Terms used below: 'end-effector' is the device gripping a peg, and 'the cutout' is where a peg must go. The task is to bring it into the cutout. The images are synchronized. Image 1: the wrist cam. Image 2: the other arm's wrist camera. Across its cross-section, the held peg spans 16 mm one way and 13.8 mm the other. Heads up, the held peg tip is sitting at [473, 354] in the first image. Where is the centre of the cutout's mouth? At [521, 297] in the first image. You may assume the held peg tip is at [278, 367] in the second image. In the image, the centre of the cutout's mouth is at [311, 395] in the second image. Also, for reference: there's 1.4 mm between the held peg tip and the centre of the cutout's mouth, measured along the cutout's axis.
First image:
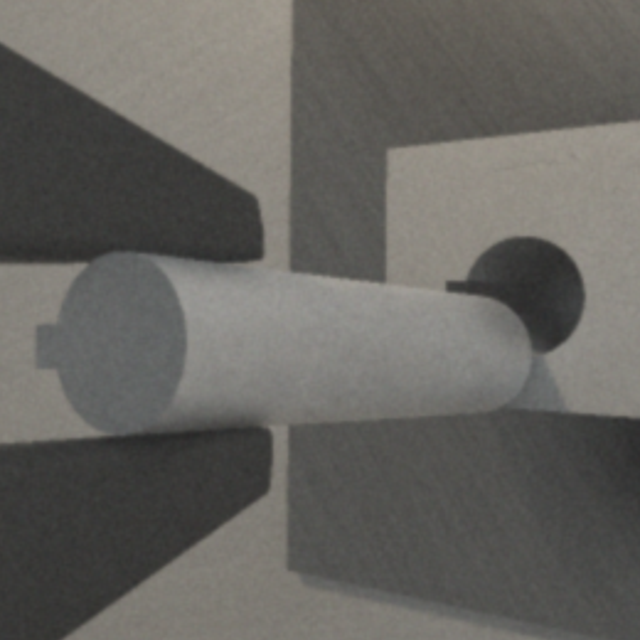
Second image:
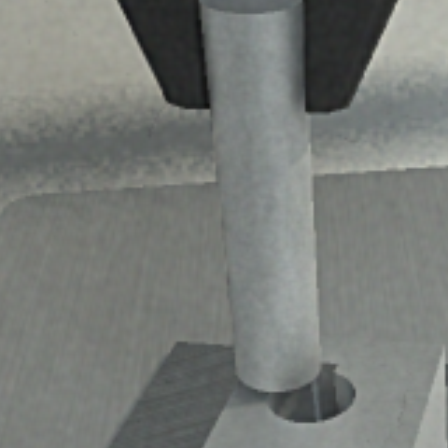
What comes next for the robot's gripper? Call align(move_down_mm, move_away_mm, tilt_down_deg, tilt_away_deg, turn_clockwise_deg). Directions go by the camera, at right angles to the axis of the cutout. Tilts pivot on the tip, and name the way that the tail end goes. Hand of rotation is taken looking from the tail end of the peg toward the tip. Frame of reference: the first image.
align(-6.6, -5.4, 2, -1, 3)
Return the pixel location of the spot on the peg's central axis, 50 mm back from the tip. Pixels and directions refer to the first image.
[207, 346]
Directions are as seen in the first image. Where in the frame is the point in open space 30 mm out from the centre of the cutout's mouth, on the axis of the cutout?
[396, 293]
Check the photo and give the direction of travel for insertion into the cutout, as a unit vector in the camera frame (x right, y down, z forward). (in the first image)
[0.68, 0.00, 0.73]
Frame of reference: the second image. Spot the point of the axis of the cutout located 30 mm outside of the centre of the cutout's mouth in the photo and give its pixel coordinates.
[293, 231]
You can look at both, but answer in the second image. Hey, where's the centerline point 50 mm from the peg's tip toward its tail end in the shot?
[257, 75]
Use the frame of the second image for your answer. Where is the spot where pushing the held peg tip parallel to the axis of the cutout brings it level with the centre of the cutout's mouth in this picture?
[279, 374]
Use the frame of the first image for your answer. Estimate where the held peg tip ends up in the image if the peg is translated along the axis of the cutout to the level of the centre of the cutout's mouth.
[478, 354]
